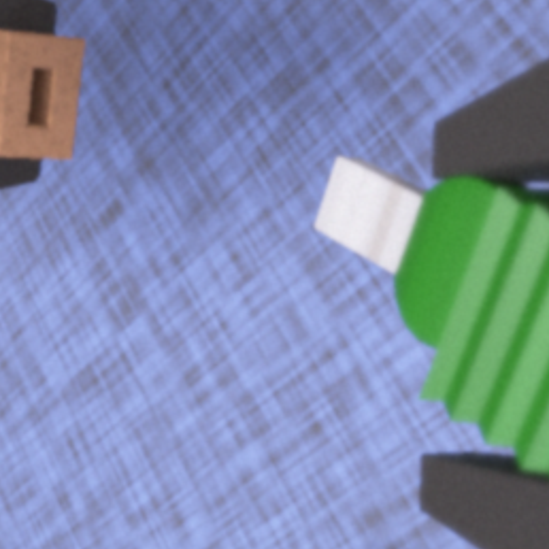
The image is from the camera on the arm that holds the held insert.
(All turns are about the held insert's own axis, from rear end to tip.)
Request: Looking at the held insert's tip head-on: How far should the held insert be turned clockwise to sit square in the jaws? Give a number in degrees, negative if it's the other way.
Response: -4
